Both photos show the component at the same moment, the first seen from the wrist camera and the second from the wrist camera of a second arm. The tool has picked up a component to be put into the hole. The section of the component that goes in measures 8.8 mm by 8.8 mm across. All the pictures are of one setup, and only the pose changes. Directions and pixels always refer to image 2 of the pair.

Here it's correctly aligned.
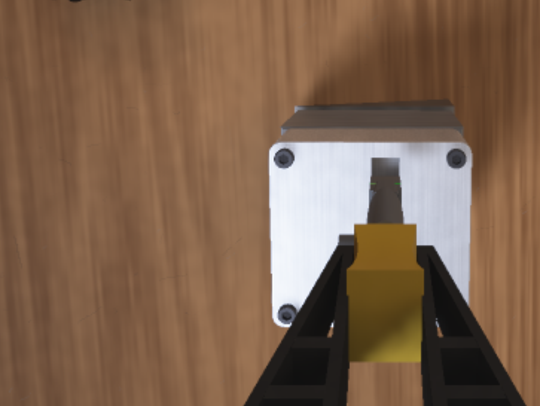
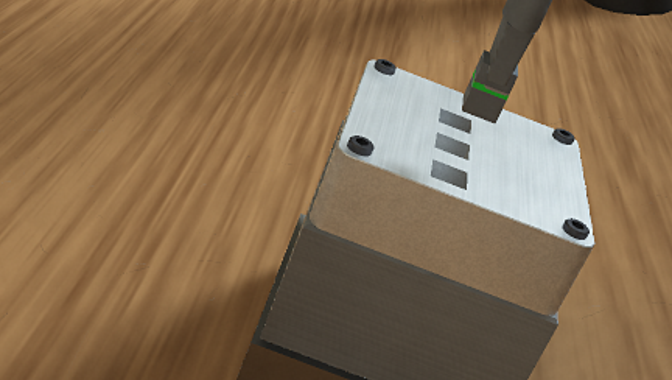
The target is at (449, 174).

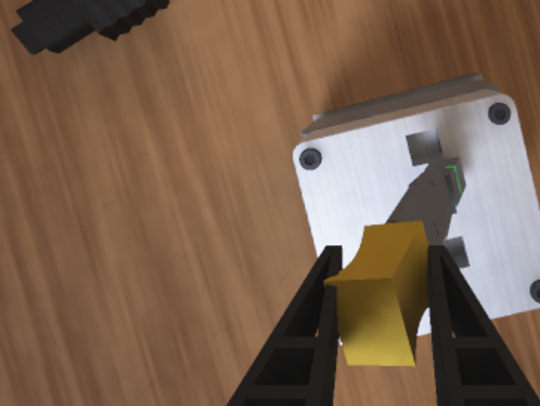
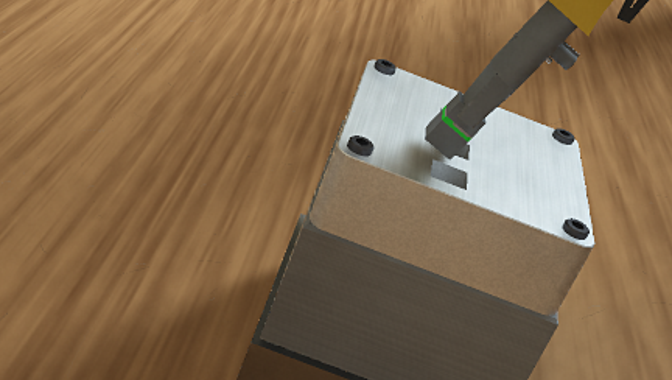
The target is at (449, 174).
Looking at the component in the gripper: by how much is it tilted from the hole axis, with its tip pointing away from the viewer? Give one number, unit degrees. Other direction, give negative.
-8.7
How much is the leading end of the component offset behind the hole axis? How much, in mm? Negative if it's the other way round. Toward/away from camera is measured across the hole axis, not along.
7
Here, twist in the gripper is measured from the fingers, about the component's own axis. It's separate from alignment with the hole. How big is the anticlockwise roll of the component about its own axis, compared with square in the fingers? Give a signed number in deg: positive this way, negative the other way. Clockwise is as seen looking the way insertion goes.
15.3
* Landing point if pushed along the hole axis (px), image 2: (433, 153)
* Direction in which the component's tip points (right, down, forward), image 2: [-0.65, 0.70, 0.30]

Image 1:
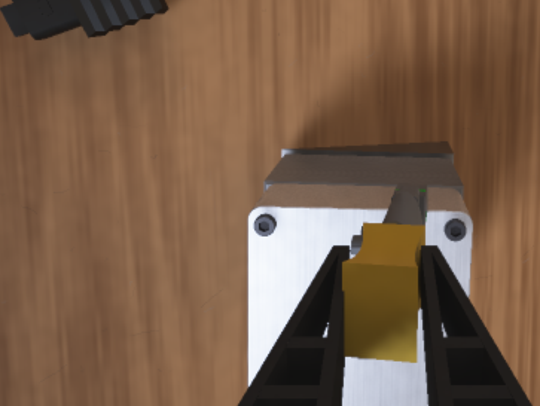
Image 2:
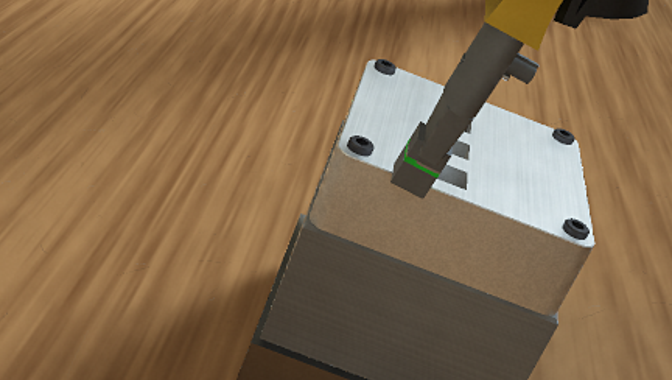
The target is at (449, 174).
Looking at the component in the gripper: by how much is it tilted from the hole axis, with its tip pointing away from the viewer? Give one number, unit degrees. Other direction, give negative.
1.2
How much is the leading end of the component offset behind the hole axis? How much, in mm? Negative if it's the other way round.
-16
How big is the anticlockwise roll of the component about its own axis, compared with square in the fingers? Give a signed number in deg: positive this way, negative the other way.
-0.2
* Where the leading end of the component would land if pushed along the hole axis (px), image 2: (405, 186)
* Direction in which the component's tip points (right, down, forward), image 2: [-0.46, 0.76, 0.45]
